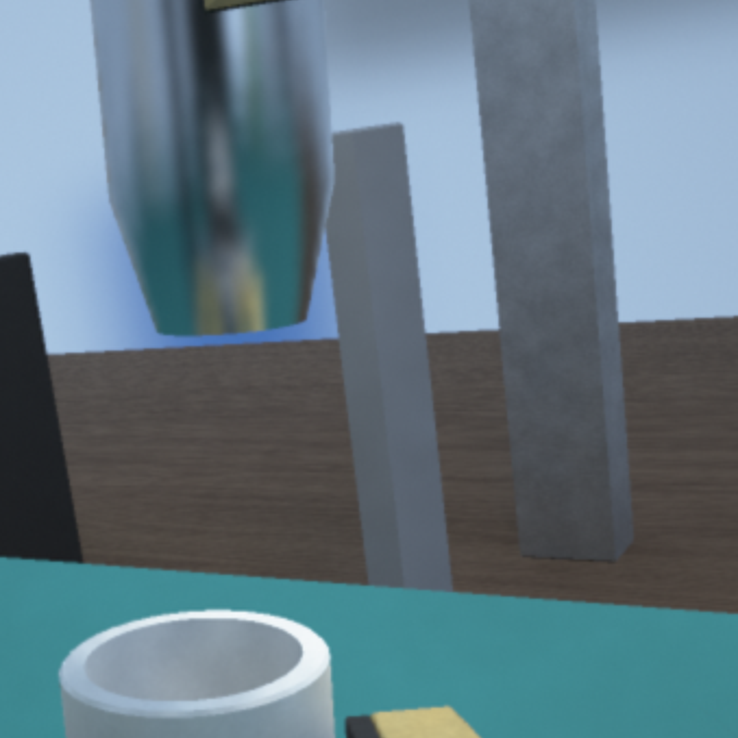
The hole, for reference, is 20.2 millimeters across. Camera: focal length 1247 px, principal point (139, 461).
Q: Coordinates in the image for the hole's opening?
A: (193, 656)
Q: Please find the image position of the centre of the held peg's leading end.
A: (231, 324)
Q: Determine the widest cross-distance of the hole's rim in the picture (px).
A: 220
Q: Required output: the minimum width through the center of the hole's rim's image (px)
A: 81
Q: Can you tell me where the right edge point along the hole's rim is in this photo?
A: (302, 648)
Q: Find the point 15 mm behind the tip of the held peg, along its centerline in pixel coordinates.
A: (217, 148)
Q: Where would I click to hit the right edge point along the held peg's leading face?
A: (306, 318)
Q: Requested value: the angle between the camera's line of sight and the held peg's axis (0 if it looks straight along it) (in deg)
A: 83
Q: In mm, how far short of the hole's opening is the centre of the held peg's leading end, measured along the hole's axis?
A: 29.9 mm
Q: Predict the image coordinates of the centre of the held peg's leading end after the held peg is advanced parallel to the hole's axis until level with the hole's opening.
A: (256, 647)
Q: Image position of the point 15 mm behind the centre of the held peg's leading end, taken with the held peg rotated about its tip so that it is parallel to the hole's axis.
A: (217, 148)
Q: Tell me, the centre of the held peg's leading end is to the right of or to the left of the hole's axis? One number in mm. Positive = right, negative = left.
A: 5.8
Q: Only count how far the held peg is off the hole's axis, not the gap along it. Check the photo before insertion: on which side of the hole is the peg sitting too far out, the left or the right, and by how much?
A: The right, 5.8 mm
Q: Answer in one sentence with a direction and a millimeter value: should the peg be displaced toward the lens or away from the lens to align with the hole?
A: It should be displaced 1.0 mm toward the lens.
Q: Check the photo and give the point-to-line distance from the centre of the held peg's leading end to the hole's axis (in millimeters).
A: 5.9
